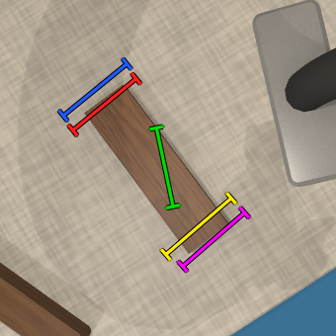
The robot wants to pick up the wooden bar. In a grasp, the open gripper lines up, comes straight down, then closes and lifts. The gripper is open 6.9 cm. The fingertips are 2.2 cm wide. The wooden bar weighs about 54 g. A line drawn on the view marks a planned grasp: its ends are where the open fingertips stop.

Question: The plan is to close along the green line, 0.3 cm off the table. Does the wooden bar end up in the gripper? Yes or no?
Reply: No
